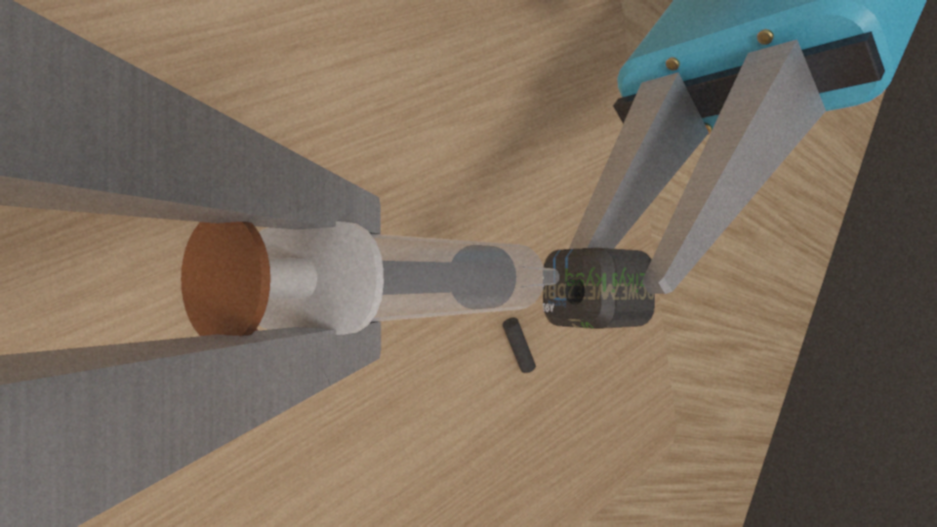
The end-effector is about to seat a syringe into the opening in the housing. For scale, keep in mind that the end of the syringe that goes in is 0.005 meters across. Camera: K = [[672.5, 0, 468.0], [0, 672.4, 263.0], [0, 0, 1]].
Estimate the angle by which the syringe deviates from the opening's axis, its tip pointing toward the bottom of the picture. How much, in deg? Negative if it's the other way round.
-1
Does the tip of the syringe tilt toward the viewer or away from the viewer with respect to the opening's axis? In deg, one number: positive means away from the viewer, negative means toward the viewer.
16
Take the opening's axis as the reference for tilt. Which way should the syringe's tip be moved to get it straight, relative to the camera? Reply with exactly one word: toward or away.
toward
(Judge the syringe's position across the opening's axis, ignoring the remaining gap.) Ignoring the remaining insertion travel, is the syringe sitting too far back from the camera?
No.
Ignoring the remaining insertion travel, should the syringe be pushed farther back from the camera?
Yes.
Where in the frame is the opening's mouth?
[574, 290]
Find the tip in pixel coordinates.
[552, 276]
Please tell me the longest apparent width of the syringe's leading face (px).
16 px
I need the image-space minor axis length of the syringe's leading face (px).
14 px
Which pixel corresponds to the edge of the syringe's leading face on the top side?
[552, 268]
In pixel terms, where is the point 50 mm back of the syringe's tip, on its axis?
[429, 277]
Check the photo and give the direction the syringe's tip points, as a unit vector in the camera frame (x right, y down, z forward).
[0.58, 0.01, 0.82]
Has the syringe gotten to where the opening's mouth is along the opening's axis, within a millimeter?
no
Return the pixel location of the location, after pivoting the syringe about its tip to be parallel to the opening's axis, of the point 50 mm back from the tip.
[383, 273]
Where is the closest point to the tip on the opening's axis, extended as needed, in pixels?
[548, 290]
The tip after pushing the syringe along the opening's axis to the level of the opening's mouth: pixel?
[578, 277]
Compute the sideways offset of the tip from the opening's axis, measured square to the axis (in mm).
4 mm
